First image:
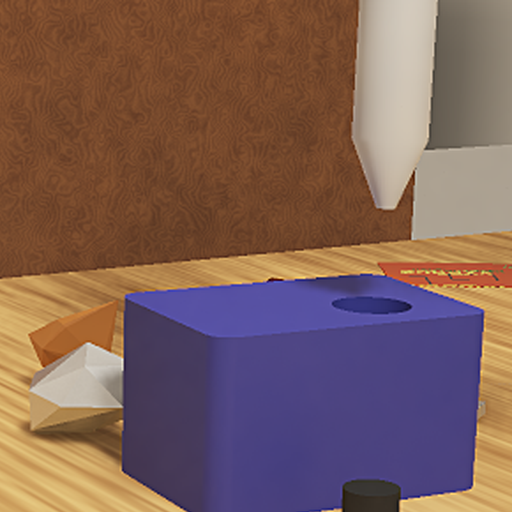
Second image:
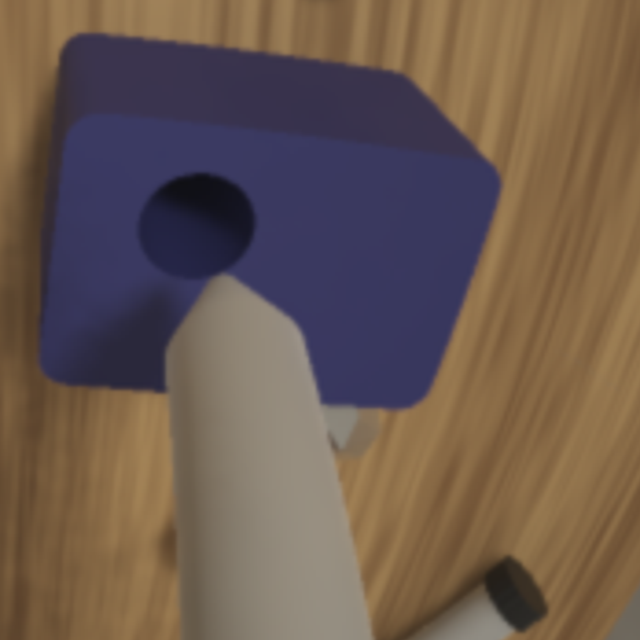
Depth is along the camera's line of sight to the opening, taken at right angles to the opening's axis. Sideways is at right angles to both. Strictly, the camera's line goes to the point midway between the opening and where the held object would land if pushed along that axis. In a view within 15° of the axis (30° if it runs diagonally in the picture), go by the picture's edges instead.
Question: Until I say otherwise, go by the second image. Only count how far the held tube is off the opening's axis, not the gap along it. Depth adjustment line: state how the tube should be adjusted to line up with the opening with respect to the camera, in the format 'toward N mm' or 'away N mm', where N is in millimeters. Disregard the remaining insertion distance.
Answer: away 4.0 mm
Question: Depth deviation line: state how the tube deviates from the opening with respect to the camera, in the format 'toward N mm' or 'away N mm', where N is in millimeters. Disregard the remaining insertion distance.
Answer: toward 4.0 mm
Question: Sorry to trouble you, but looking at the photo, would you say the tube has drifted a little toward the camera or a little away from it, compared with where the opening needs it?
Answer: toward
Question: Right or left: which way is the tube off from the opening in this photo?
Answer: It's off to the right.
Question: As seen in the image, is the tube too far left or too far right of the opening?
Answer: Too far right
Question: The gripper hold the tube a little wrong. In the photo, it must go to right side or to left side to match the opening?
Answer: Left side
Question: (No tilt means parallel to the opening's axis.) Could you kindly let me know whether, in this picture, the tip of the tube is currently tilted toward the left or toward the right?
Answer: The tip is tilted toward the right.
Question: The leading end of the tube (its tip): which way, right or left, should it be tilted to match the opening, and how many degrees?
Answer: Left, 3°
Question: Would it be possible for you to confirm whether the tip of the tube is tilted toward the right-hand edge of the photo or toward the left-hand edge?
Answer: It is tilted toward the right-hand edge.
